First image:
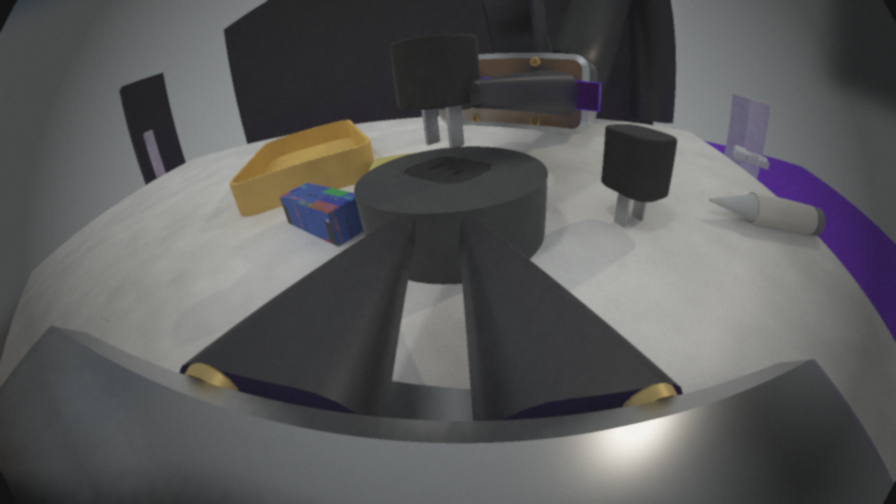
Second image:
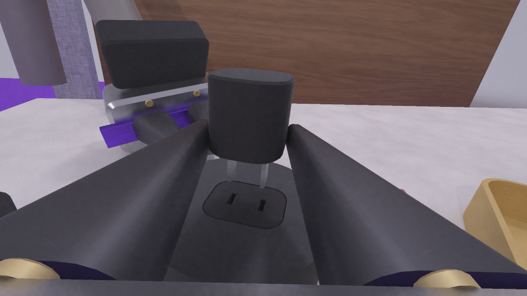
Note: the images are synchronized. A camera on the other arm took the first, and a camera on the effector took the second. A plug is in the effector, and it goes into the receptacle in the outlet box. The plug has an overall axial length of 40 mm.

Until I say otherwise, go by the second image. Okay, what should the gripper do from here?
It's lined up and straight, so push it straight in.
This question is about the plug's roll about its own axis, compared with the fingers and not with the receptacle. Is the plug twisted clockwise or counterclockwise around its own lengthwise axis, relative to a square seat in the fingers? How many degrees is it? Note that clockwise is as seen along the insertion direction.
clockwise, 14 degrees
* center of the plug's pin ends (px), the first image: (444, 145)
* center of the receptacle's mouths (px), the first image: (447, 168)
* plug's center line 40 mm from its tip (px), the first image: (433, 39)
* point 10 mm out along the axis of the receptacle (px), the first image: (444, 143)
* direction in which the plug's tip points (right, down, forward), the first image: [0.09, 0.83, 0.54]
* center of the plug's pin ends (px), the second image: (247, 181)
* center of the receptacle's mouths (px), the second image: (246, 201)
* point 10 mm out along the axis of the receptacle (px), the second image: (247, 180)
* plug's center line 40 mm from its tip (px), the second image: (254, 73)
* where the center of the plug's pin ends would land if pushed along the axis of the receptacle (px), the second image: (246, 201)
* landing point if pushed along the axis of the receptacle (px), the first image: (447, 168)
